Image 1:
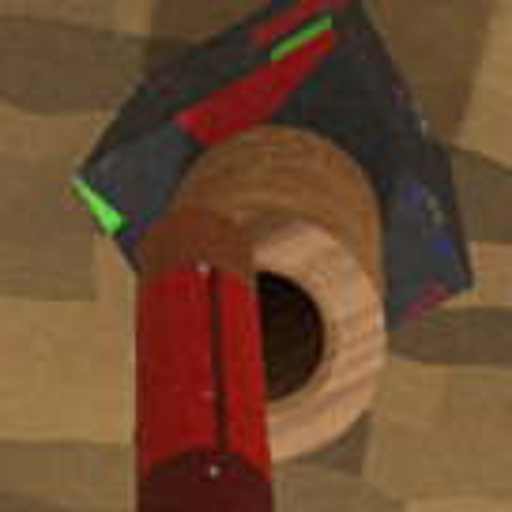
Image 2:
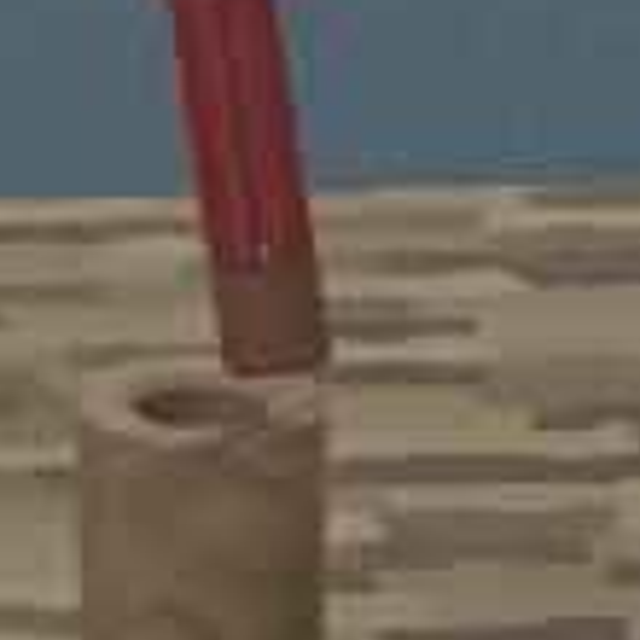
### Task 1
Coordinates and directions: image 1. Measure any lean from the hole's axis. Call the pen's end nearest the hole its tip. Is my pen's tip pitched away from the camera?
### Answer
No.
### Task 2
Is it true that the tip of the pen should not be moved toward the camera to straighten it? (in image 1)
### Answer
Yes
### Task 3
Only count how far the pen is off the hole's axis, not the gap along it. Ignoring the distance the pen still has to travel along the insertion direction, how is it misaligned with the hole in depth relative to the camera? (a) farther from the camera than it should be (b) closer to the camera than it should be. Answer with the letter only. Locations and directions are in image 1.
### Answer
b
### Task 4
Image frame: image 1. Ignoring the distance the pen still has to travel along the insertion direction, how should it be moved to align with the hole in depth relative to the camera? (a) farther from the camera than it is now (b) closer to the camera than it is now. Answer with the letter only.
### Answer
a
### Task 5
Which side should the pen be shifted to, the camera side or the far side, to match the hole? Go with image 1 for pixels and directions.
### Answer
The far side, 8.2 mm.
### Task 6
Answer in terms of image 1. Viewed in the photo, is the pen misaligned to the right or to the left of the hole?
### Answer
Left
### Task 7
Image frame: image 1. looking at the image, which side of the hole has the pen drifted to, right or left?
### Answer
left
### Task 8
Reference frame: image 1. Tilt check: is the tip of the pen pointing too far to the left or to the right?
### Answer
left
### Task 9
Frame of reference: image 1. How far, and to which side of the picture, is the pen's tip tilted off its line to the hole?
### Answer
9° to the left
